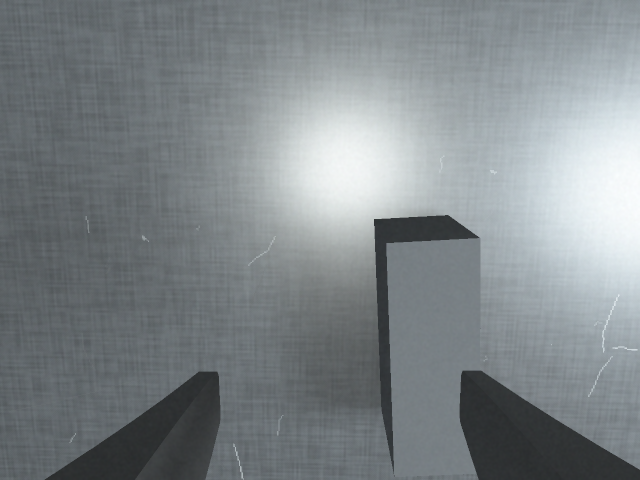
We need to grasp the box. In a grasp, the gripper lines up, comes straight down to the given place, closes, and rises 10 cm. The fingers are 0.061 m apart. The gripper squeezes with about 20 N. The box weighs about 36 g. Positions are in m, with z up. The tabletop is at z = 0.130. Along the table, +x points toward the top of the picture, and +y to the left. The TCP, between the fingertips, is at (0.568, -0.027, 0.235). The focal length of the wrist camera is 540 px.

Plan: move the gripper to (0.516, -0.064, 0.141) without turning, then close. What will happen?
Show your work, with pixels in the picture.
Open fingertips: (350, 403) and (488, 402)
Their height above the table: 0.011 m
Way in: clear.
The fingers overlap it by 0.039 m from their tips.
Width at the pads: 0.032 m
Once gripped, the pads press on it head-on.
Weight: about 36 g
Center of mass: (423, 337), 0.037 m horizontally from the middle of where it's gripped
The pads can hold that.
Answer: It's held firmly, and lifts cleanly.
